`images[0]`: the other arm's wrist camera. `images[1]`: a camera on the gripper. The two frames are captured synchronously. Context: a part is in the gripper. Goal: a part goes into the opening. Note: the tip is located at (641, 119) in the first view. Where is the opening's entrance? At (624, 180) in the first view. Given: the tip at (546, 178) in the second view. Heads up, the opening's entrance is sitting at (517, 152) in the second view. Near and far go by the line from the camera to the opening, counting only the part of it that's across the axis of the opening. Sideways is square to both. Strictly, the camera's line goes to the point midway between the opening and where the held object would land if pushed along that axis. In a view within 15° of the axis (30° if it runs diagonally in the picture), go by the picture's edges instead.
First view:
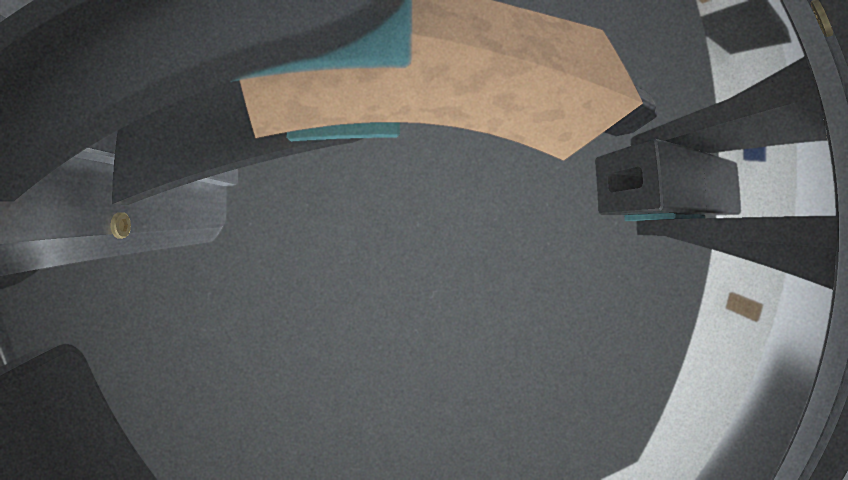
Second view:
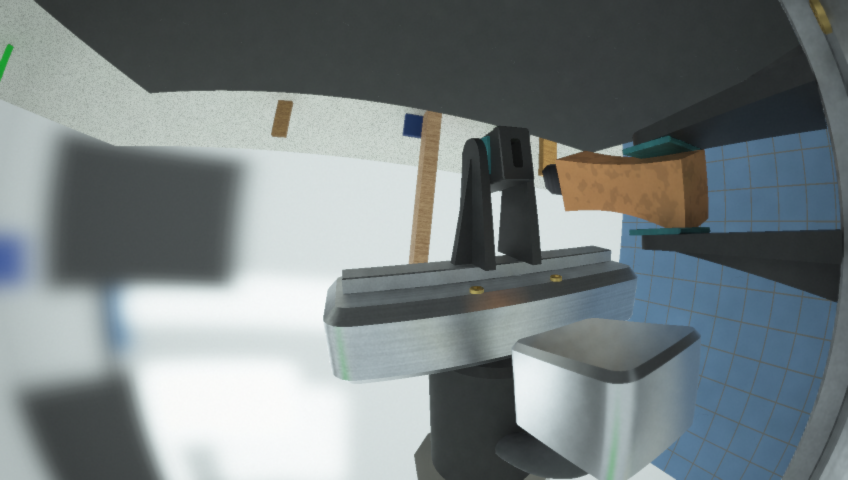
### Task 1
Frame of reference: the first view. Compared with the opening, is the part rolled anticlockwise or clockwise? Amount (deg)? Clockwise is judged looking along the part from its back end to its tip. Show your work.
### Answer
Across its tip, its midline runs from (628, 128) to (655, 109)
Matched to the opening, that would run from (626, 123) to (657, 114)
So it's rolled about 16° anticlockwise
So: 16° anticlockwise

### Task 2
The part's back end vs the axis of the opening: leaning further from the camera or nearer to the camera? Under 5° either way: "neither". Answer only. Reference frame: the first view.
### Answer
Nearer

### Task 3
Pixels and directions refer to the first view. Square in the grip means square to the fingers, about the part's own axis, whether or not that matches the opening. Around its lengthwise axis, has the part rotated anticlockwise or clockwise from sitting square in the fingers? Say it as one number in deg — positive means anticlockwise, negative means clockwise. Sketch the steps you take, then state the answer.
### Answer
Across its tip, its midline runs from (628, 128) to (655, 109)
Square in the fingers, that would run from (626, 123) to (657, 115)
So it's rolled about 18° anticlockwise
So: 18

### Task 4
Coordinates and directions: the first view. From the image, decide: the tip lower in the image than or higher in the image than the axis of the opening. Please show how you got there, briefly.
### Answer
Tip at (641, 119), opening at (624, 180)
Gap along the axis ≈ 3.1 mm
Pushed straight in, it lands at (652, 122)
Its miss has a component of 62.0 px toward the top of the picture
Scale that way ≈ 5.21 px/mm
Offset = 62.0 / 5.21 = 11.9 mm
So: Higher

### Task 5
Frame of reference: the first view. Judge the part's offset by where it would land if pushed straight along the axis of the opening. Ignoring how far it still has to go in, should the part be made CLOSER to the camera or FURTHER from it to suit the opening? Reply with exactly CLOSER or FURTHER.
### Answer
FURTHER

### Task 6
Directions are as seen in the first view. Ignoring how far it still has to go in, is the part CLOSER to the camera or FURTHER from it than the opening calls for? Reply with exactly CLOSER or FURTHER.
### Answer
CLOSER
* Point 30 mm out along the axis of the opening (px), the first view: (486, 171)
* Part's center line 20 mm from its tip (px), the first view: (562, 88)
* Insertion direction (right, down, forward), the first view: [0.99, -0.03, 0.12]
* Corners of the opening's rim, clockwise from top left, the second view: (510, 138), (520, 138), (523, 167), (513, 167)
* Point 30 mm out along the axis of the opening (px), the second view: (571, 126)
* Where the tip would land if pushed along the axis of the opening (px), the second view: (541, 180)
